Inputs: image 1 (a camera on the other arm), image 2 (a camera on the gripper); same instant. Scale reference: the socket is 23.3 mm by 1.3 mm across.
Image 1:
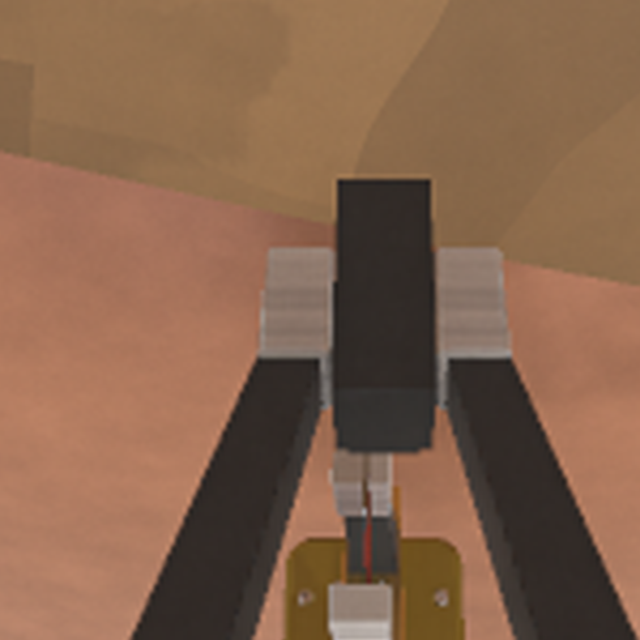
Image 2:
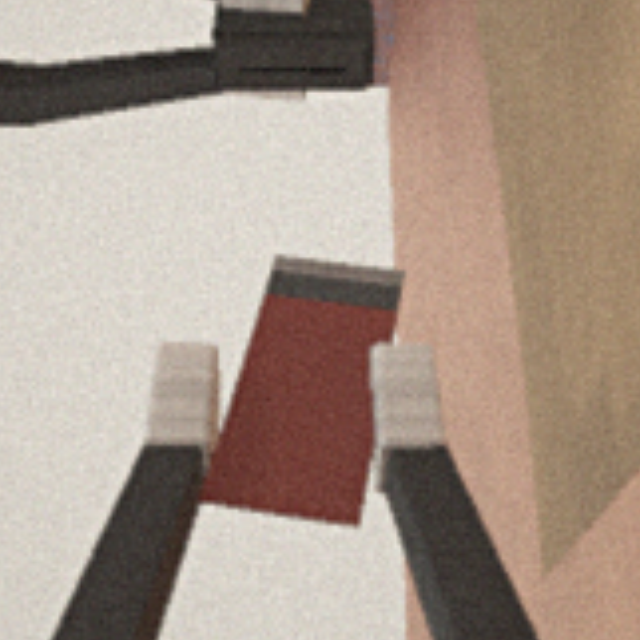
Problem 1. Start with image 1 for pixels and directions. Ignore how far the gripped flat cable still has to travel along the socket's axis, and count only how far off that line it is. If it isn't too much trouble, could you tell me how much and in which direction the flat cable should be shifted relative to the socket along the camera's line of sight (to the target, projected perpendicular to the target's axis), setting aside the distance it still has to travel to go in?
8.6 mm toward the camera
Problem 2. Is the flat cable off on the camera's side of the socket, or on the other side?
the other side
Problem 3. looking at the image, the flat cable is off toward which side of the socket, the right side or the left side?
the left side
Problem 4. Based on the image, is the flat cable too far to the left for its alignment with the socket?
Yes
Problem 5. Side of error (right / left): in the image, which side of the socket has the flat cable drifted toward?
Left
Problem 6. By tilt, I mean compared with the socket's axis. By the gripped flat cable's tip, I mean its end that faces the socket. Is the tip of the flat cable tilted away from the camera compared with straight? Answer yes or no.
yes
